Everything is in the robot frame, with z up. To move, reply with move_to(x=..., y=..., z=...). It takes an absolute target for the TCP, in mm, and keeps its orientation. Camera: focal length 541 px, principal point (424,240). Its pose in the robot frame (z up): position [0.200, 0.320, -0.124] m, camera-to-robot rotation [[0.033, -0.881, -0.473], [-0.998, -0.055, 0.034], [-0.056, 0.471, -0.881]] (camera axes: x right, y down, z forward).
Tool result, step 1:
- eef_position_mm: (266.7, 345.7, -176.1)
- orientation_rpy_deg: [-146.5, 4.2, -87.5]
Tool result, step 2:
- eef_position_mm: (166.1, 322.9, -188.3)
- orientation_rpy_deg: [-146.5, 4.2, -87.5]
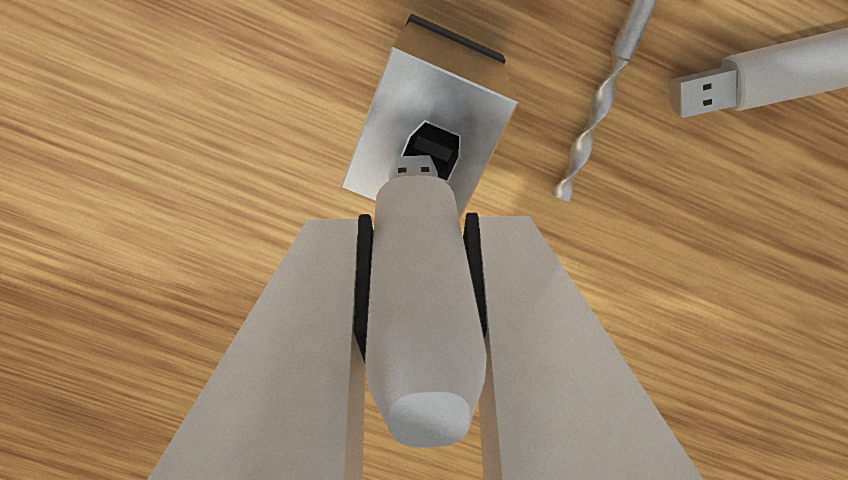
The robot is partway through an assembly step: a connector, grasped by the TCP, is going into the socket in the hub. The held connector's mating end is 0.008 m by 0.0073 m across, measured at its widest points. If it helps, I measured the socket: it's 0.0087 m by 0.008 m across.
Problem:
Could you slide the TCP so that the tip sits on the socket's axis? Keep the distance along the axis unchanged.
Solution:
move_to(x=169.3, y=319.9, z=-188.3)
